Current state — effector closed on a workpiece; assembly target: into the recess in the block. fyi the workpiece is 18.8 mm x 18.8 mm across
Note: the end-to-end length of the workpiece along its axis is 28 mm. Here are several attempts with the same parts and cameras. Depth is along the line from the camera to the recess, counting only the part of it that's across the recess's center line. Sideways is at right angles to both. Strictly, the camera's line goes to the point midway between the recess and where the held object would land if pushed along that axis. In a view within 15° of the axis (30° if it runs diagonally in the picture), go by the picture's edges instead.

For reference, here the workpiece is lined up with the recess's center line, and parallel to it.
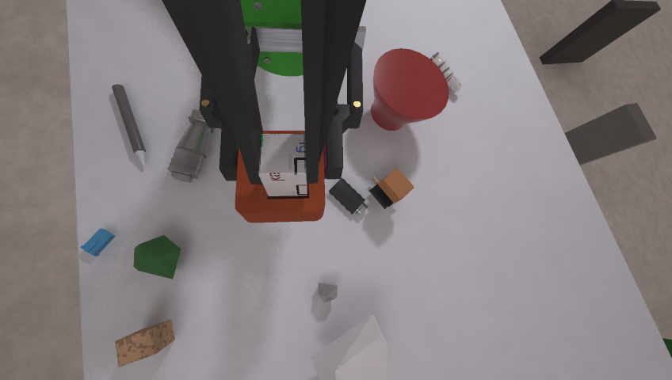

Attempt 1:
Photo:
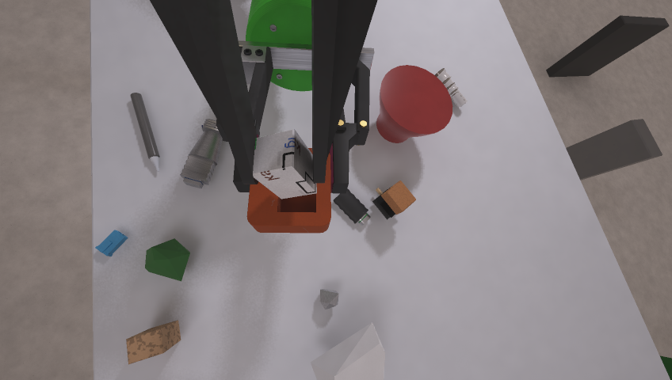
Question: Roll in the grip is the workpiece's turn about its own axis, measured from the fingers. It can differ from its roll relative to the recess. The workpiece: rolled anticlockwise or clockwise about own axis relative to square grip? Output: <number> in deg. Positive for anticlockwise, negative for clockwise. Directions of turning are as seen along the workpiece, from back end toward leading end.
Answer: -1
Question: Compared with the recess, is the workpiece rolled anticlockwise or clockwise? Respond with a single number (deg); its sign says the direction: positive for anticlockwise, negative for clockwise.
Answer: 2
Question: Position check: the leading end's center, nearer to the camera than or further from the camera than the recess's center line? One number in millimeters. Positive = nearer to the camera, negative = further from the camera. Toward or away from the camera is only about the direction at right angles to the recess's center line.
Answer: -3
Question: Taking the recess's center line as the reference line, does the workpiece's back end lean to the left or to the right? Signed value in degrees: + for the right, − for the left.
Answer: -20
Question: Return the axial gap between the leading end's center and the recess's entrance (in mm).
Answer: 13 mm

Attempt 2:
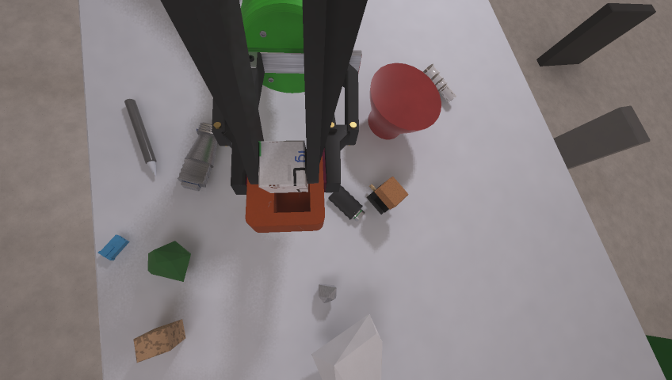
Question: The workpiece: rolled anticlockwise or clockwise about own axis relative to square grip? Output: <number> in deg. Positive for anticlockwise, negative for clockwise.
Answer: 0
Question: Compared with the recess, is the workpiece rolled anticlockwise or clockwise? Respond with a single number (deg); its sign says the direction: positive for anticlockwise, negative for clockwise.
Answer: 0
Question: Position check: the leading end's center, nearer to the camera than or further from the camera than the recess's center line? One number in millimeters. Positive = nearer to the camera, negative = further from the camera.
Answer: -4
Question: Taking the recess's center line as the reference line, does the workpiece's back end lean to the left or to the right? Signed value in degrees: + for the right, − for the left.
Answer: -5
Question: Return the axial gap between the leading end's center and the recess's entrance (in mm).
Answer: 22 mm

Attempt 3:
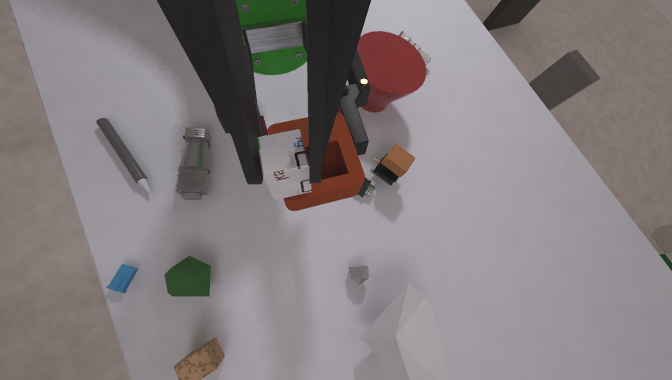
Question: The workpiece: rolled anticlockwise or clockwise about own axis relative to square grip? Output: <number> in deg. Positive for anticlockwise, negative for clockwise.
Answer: 12
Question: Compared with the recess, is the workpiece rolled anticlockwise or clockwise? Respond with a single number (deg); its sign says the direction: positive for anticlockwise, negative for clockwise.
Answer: -1
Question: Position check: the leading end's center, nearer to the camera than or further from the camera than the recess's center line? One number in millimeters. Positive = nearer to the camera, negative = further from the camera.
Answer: 11
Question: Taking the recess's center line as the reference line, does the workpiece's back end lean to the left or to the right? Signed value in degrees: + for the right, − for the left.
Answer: -2
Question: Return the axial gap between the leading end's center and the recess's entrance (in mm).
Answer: 2 mm

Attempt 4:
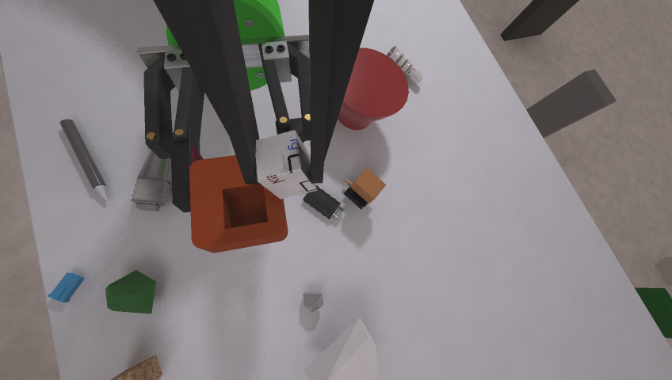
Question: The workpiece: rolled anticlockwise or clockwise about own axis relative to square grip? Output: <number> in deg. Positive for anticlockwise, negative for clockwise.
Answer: 8
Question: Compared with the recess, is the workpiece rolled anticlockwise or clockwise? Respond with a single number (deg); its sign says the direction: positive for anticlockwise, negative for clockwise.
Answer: 0
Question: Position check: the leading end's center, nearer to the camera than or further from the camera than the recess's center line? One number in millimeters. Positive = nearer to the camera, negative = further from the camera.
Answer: -2
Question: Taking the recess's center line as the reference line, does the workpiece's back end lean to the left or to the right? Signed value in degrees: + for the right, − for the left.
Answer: -14
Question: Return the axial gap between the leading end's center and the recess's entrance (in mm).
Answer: 5 mm

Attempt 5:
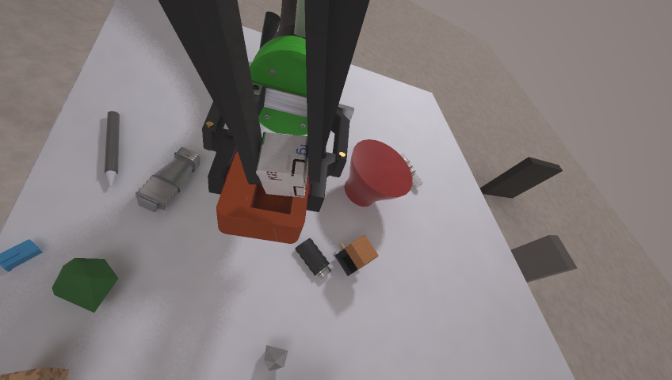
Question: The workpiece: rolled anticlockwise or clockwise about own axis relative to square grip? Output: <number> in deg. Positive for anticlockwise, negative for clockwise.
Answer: -7
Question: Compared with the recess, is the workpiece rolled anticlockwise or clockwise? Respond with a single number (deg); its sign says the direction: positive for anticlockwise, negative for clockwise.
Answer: 1
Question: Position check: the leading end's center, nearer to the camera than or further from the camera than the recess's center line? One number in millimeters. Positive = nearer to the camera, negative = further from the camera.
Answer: -1
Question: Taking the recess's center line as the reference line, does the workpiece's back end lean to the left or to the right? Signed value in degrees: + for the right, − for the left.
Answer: -10
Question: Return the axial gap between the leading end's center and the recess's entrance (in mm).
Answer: 14 mm
